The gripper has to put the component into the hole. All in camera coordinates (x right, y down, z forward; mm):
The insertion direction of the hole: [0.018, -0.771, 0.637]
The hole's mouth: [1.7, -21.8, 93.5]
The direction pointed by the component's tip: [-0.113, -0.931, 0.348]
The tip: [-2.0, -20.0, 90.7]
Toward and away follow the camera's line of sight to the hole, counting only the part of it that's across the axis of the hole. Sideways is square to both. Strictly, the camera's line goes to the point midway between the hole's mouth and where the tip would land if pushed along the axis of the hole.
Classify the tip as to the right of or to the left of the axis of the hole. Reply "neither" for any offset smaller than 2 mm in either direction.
Left

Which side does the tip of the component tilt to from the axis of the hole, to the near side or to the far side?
Near side

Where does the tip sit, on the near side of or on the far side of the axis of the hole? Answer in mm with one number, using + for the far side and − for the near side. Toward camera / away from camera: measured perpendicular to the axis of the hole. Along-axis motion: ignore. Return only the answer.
-1

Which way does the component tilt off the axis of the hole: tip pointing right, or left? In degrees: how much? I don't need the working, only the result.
8 degrees left
